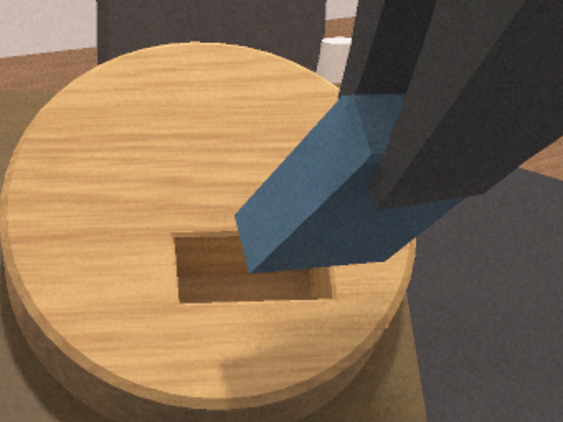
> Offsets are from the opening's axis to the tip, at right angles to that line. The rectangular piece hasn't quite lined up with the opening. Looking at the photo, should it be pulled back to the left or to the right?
It should be pulled back to the left.

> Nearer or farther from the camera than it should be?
nearer

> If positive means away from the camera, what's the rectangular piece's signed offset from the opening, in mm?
-7.3 mm

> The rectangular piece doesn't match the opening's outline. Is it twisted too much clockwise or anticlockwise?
anticlockwise

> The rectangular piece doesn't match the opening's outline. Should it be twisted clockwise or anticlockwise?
clockwise

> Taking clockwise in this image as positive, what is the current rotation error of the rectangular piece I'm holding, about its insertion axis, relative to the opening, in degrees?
-10.2°

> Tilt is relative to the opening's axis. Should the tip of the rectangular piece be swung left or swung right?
It should be swung right.
